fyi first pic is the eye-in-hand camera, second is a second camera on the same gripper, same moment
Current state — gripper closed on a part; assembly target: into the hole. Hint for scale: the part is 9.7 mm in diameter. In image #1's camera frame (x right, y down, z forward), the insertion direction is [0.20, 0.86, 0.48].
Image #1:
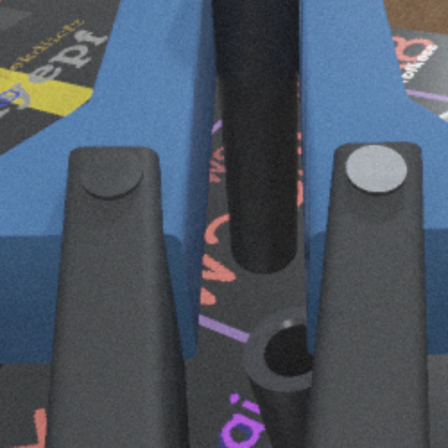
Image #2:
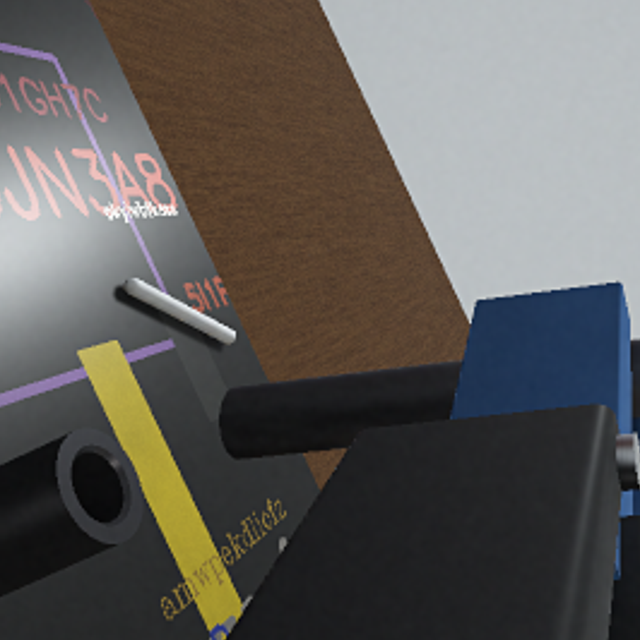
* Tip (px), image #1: (264, 245)
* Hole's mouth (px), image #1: (294, 346)
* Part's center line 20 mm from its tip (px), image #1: (260, 154)
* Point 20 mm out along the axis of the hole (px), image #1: (266, 252)
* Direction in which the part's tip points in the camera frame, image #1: [-0.01, 0.75, 0.66]
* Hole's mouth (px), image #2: (102, 484)
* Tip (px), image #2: (238, 422)
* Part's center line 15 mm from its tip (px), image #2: (344, 411)
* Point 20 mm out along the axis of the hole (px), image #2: (229, 426)
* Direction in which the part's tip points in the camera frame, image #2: [-0.98, 0.13, 0.16]
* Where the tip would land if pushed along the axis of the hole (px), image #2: (102, 484)
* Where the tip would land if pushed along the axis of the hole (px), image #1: (294, 346)

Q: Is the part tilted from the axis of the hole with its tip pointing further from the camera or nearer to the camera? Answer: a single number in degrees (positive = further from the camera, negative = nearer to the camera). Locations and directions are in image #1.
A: 15

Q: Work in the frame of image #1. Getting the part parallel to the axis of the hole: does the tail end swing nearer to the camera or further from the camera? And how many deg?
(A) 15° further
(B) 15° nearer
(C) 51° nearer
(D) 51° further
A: A

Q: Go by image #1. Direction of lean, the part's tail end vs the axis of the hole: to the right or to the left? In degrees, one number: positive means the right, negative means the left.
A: 9

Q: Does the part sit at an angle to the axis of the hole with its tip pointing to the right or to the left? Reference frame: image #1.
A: Left

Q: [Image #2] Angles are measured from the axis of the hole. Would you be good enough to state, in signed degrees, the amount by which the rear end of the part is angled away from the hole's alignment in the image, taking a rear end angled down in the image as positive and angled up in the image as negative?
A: +17°

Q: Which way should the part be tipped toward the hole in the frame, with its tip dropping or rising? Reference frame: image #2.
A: dropping
